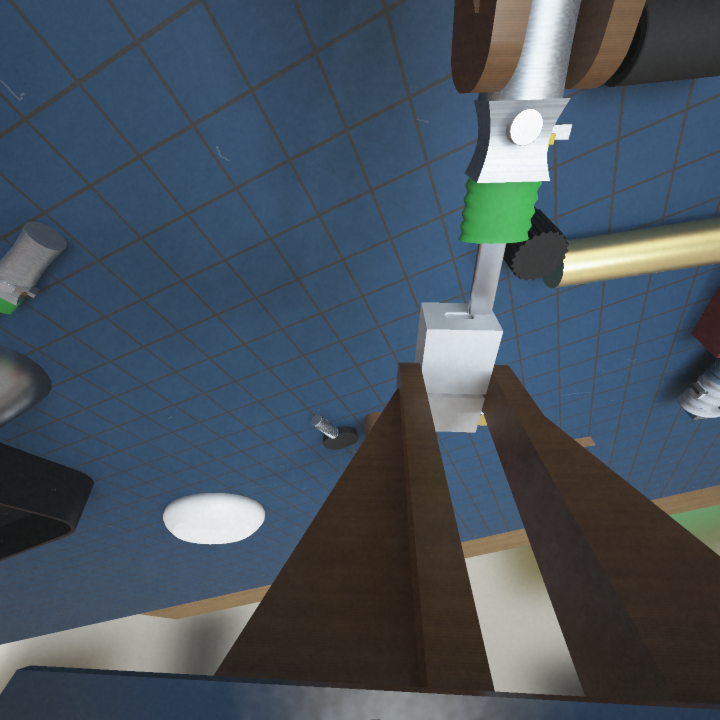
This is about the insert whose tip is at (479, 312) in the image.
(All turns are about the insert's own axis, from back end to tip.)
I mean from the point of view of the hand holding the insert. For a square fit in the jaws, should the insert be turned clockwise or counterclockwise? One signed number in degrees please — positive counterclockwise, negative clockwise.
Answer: 15
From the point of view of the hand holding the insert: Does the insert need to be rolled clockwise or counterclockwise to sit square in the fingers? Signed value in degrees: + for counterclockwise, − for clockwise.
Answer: 15
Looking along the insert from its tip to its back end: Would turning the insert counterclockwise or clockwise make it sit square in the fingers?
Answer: clockwise
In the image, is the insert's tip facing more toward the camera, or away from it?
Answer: away
